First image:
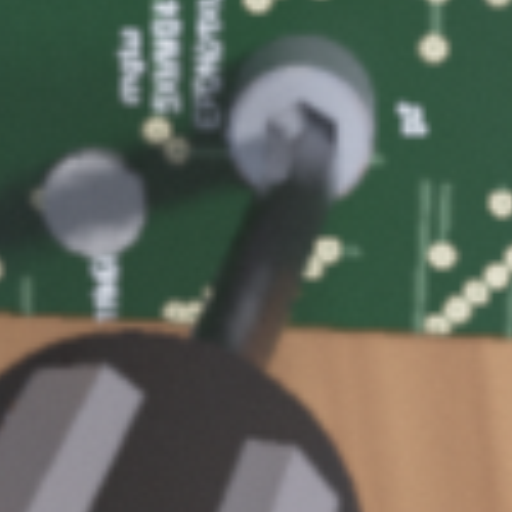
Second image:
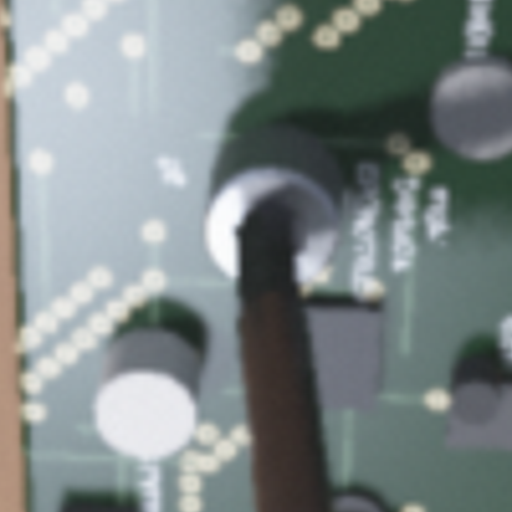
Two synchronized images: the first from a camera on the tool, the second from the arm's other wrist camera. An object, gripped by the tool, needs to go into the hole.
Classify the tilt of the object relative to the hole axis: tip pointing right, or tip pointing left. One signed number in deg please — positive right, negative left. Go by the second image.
-6

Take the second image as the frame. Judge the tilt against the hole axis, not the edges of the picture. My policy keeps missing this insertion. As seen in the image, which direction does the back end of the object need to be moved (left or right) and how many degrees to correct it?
Left, 6 degrees

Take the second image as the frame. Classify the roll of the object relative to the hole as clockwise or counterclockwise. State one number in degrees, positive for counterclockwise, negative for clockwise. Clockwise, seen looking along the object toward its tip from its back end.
3

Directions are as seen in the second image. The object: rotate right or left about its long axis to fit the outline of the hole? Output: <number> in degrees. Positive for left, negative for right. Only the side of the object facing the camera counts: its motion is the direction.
-3

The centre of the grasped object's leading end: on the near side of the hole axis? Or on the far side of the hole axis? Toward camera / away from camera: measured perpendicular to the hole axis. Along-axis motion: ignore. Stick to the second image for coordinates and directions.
Near side

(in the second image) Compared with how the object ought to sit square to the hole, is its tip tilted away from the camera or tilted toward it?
Toward it

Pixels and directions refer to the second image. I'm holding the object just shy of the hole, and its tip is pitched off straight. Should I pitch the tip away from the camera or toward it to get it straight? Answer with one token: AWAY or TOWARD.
AWAY
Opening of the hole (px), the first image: (300, 140)
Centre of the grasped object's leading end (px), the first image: (308, 164)
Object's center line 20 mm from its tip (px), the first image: (259, 278)
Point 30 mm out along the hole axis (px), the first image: (282, 341)
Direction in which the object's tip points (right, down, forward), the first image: [0.10, -0.54, 0.83]
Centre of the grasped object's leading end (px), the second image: (262, 235)
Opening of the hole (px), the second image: (272, 233)
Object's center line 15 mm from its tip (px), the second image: (278, 370)
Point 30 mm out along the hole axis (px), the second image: (251, 500)
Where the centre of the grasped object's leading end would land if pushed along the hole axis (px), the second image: (263, 222)
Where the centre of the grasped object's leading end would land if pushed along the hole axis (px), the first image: (309, 154)

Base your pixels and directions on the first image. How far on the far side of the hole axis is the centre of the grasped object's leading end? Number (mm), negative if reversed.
1

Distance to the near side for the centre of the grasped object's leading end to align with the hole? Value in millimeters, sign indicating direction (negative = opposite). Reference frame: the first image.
1
